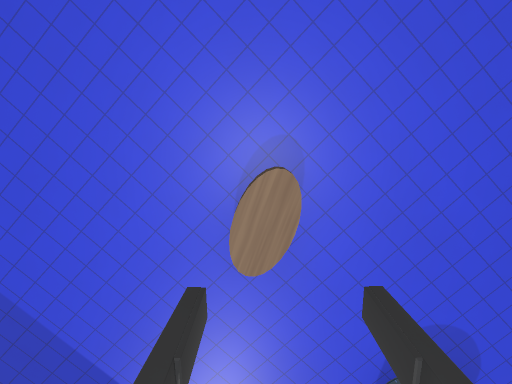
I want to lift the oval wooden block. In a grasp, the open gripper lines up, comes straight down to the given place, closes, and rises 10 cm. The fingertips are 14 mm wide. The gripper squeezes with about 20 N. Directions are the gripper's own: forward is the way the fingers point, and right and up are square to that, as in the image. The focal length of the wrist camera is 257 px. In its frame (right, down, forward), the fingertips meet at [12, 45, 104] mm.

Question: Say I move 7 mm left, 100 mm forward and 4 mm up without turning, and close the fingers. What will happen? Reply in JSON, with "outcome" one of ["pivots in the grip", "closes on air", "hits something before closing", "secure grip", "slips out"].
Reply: {"outcome": "secure grip"}
